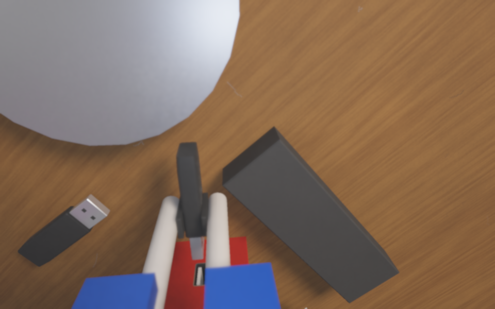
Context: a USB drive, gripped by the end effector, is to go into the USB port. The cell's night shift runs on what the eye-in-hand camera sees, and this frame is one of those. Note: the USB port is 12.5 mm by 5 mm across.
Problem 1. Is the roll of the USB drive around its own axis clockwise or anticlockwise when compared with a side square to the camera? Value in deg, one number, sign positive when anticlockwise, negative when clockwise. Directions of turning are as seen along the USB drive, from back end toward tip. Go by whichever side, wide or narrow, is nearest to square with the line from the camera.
-7.5

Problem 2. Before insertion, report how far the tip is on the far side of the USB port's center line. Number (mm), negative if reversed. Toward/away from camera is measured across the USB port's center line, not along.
-1.0

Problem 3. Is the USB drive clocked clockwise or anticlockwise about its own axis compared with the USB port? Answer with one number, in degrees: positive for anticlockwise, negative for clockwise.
1.5

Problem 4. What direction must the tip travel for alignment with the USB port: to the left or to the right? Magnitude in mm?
0.5 mm left

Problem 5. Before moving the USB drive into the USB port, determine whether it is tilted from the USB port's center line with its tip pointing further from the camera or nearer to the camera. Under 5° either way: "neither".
neither

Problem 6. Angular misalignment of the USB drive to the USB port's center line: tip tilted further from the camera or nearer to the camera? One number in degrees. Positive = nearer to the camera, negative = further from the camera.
-0.8
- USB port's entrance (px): (200, 273)
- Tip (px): (198, 249)
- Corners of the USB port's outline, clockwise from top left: (196, 264), (207, 263), (205, 284), (194, 285)
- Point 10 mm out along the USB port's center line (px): (198, 256)
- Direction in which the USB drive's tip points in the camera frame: [0.02, 0.91, 0.42]

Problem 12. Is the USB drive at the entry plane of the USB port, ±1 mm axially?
No
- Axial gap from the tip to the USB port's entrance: 14.7 mm
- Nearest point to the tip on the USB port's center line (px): (197, 248)
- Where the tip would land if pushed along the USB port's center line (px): (202, 275)
